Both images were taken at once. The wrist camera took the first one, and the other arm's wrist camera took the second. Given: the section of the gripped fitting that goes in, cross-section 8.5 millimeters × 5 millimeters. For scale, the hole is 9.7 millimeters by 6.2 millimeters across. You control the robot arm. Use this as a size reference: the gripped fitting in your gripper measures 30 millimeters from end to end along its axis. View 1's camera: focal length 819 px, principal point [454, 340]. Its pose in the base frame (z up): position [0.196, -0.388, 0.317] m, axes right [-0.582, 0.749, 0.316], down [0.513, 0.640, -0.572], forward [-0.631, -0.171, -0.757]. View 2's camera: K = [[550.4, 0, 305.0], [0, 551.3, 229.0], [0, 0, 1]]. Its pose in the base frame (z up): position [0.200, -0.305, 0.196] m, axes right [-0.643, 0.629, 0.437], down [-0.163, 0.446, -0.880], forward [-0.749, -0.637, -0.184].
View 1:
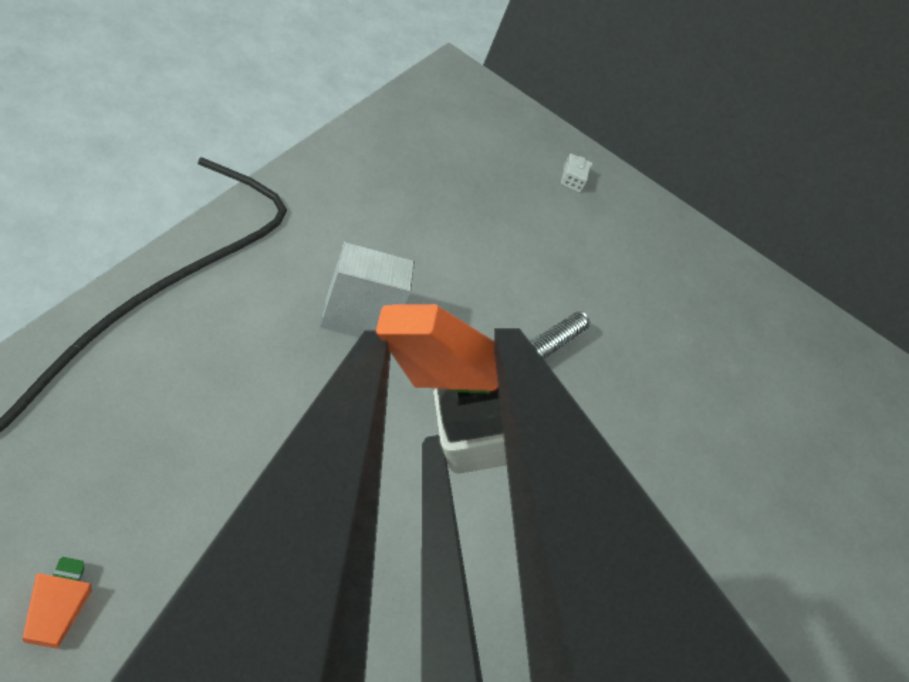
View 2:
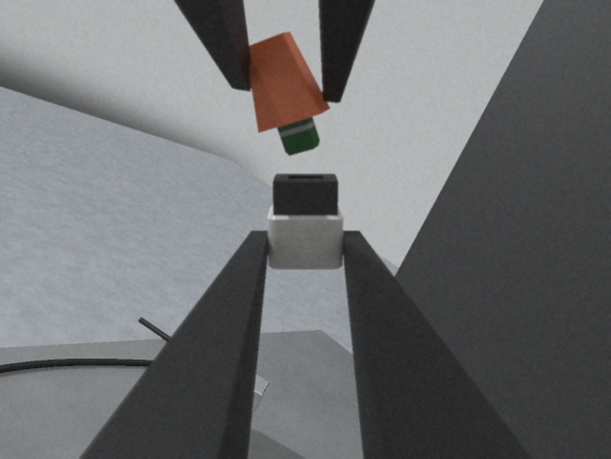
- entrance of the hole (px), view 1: [478, 389]
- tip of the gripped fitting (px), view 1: [474, 382]
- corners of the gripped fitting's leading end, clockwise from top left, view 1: [461, 372], [492, 373], [489, 393], [456, 392]
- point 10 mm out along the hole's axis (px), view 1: [473, 366]
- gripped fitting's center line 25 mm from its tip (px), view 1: [418, 330]
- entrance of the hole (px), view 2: [305, 177]
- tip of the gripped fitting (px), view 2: [304, 150]
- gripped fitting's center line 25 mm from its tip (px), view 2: [273, 57]
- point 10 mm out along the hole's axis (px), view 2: [305, 140]
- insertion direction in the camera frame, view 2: [0.00, 0.97, 0.25]
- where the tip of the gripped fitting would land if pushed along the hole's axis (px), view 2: [304, 178]
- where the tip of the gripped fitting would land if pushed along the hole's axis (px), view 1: [478, 399]

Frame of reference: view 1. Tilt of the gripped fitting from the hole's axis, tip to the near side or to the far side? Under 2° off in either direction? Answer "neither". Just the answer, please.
neither

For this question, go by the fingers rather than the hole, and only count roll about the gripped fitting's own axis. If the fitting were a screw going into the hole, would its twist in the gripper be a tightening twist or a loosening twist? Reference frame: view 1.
It would be a tightening twist of 13.9 degrees.

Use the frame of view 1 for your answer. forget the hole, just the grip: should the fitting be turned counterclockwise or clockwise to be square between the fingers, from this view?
counterclockwise

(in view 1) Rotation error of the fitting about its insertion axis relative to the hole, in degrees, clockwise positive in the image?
+21.4

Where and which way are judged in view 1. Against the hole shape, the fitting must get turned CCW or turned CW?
CCW

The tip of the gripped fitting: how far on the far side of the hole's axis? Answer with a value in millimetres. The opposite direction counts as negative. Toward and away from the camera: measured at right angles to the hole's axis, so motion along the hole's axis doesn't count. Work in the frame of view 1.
-2

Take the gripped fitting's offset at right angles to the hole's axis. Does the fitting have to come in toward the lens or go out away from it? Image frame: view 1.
out

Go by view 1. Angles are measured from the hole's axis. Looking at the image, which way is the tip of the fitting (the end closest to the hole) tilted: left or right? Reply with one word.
right

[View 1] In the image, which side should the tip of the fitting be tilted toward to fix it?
Left
